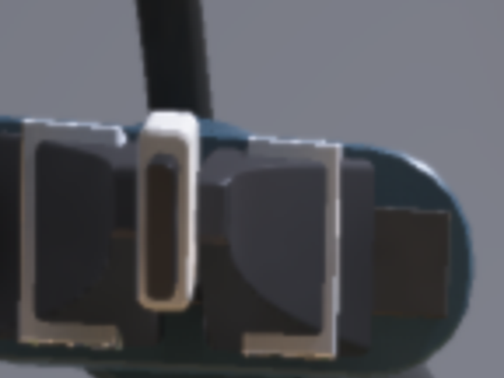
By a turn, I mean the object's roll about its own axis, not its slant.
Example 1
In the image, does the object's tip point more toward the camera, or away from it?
Toward
